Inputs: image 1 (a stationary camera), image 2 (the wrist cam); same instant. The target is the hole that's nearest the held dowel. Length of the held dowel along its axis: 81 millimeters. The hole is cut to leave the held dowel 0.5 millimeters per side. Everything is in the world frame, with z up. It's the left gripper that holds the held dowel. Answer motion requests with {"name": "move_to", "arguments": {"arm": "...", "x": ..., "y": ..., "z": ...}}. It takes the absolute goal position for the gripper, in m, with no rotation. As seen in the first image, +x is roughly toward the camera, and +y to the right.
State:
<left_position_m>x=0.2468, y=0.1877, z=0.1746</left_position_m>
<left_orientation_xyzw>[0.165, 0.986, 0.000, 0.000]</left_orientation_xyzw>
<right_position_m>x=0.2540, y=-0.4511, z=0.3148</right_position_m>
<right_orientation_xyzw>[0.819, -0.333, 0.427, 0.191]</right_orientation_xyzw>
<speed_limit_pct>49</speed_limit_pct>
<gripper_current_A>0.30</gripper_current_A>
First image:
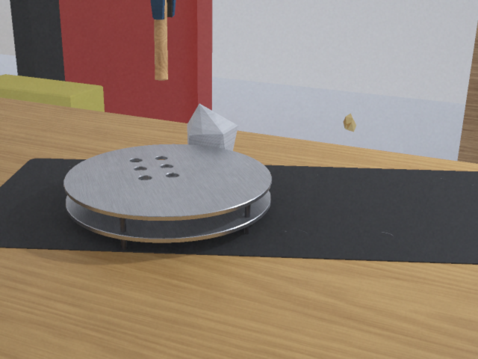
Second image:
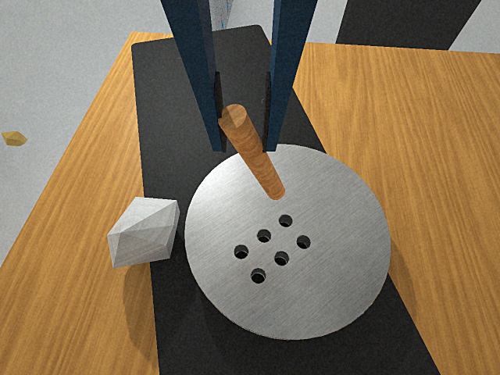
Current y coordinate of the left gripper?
0.1877 m

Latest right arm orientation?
[0.819, -0.333, 0.427, 0.191]
